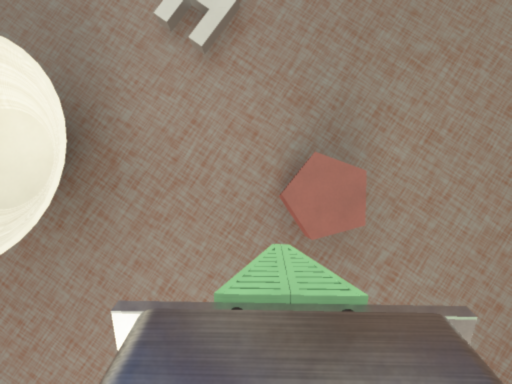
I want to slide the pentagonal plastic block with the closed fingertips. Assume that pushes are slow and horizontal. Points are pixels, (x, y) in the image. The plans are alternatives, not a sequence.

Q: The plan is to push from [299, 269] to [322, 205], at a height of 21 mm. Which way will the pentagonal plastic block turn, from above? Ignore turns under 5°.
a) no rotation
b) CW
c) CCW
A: a

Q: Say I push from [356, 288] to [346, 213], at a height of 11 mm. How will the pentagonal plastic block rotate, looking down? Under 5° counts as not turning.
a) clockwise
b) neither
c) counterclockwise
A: c

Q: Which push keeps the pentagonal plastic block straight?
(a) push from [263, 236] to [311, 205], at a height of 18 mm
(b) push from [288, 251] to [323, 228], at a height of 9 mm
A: (a)

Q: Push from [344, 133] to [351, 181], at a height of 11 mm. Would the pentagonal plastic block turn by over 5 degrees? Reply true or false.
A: true

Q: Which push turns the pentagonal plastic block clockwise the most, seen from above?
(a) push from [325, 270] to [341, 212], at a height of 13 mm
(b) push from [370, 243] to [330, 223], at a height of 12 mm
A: (b)

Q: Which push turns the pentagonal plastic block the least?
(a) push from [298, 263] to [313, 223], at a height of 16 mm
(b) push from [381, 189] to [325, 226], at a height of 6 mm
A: (a)
